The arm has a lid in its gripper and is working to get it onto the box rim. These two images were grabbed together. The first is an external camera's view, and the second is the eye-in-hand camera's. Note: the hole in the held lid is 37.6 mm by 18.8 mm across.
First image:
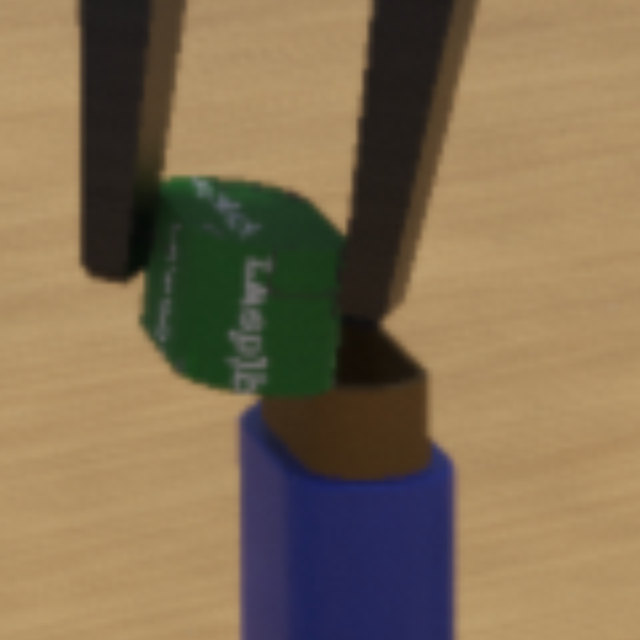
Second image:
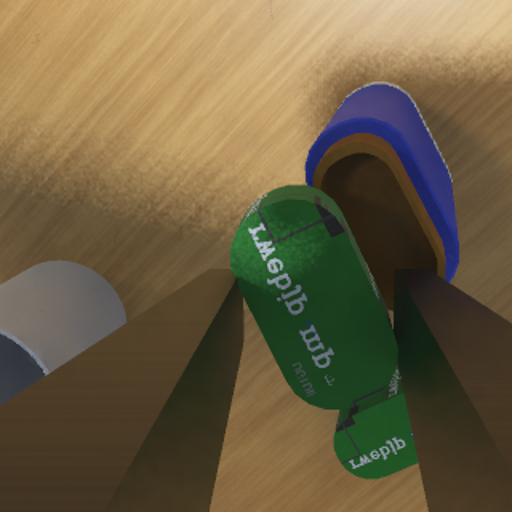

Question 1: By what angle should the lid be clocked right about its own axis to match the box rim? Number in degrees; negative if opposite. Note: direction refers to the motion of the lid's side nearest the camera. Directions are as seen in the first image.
3
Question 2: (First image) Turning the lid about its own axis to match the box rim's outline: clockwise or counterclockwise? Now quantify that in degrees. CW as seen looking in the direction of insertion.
Counterclockwise, 3°
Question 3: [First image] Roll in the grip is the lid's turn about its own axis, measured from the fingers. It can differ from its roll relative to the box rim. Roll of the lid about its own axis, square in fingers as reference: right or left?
Right
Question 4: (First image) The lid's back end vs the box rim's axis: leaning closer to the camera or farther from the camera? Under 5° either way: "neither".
neither
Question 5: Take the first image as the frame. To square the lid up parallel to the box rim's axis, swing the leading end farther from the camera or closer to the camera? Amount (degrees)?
Farther, 3°
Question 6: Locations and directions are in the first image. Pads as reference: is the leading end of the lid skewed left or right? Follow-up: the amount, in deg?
0°
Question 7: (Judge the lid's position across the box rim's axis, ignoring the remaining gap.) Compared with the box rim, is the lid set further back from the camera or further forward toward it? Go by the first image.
Further forward
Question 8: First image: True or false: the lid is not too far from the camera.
True
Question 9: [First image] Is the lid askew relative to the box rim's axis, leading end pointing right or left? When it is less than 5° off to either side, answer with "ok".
Left
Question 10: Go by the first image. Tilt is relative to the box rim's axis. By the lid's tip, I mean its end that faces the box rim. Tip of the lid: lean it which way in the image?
Right
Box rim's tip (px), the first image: (343, 351)
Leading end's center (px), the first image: (233, 355)
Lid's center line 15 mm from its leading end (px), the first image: (247, 244)
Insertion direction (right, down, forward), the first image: [0.02, 0.99, 0.11]
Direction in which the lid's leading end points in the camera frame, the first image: [-0.11, 0.99, 0.07]
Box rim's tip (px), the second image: (379, 228)
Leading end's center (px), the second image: (315, 280)
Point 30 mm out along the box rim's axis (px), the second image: (370, 276)
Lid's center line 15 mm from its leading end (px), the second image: (315, 300)
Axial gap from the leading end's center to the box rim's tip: 1.8 mm
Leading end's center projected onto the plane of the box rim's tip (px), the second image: (316, 278)
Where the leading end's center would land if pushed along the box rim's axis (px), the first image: (234, 368)
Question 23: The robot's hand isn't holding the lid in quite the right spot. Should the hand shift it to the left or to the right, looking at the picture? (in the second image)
It should shift it to the right.
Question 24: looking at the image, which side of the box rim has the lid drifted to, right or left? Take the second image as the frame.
left
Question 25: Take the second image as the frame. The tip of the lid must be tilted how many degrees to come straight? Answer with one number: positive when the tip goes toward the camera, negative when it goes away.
+6°
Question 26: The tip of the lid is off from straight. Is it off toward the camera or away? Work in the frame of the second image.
away
